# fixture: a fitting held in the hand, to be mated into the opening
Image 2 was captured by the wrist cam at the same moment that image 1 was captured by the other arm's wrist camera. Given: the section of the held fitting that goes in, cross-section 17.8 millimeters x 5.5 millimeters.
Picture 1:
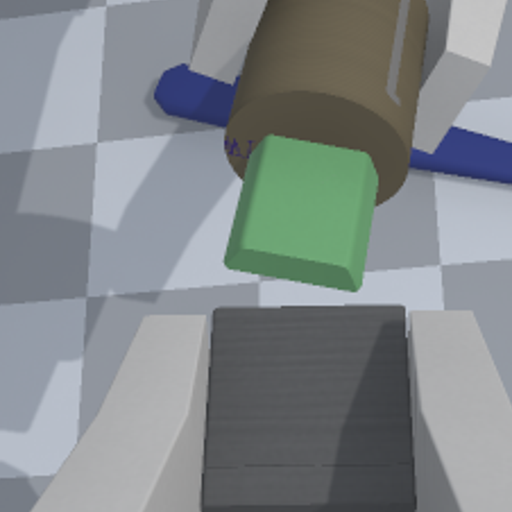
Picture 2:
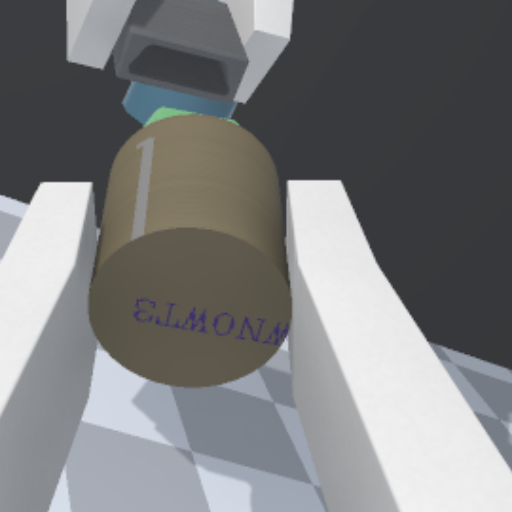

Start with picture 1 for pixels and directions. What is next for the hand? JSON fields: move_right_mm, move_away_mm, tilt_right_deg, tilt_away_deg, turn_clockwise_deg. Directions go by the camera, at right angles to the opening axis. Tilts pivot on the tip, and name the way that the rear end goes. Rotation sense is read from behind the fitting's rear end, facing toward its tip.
{"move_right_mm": 2.1, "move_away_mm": -4.6, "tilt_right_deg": -9, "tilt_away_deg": 0, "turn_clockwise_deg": 7}
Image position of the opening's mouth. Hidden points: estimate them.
[310, 326]
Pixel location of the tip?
[292, 269]
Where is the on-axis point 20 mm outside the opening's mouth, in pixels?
[310, 192]
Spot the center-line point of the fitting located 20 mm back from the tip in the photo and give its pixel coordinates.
[317, 149]
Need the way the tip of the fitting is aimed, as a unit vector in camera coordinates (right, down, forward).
[-0.15, 0.79, -0.60]
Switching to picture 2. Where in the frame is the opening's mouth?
[183, 69]
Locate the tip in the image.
[195, 127]
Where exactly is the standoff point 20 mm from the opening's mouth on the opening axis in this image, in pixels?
[198, 129]
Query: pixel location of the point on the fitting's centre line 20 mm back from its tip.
[193, 192]
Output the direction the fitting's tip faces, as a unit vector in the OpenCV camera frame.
[0.04, -0.47, 0.88]
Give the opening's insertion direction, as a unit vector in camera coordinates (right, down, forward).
[-0.11, -0.51, 0.85]
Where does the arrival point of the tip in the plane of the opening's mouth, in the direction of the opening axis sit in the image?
[187, 93]
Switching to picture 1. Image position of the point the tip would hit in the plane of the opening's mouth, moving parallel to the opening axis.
[291, 347]
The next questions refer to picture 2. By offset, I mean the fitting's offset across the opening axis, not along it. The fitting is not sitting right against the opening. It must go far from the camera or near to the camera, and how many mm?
Near to the camera, by 5 mm.
